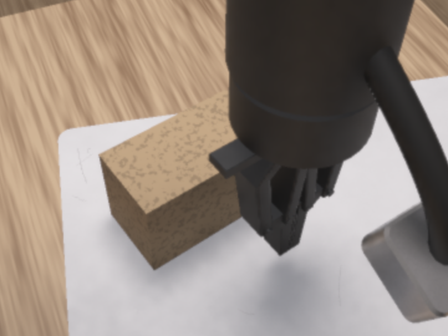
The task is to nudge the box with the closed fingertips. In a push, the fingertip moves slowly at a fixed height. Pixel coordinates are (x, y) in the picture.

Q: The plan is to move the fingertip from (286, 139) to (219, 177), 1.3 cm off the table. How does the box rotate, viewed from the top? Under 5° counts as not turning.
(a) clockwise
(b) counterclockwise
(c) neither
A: c
